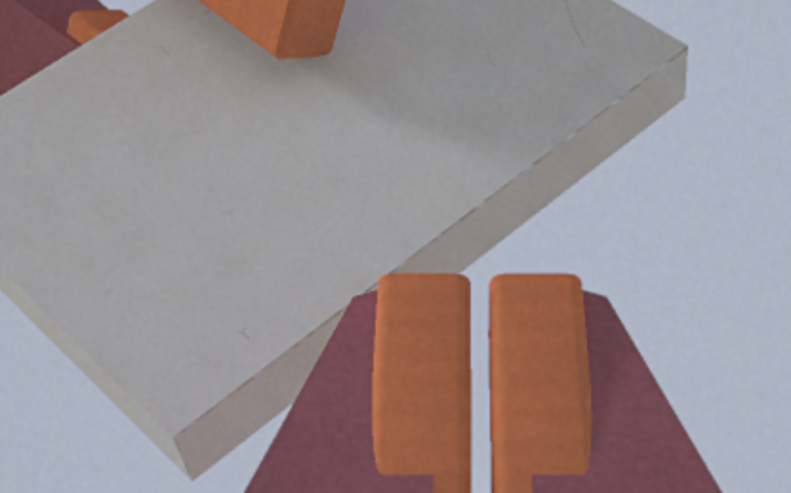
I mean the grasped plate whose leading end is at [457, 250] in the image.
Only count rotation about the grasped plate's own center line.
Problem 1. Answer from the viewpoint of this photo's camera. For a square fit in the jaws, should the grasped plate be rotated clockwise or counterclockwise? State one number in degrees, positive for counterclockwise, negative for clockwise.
-30
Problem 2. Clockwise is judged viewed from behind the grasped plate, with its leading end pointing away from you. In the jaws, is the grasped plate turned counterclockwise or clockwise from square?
clockwise
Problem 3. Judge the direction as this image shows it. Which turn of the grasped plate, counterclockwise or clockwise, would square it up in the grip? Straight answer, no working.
clockwise
